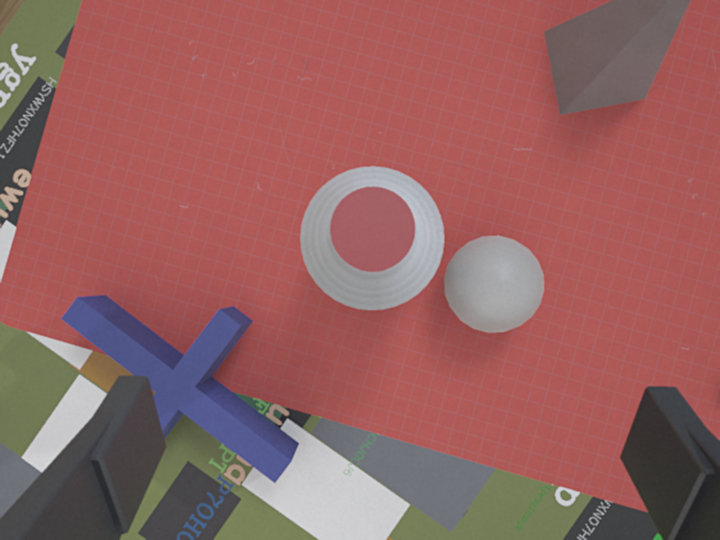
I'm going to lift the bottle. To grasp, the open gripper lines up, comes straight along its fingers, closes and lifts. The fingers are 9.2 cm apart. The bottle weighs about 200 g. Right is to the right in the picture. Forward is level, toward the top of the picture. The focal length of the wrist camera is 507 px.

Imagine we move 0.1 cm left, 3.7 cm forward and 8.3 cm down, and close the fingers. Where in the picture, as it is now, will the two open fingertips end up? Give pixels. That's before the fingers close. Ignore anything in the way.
(251, 249) and (507, 253)

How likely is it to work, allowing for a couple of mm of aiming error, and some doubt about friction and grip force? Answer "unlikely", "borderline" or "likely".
likely
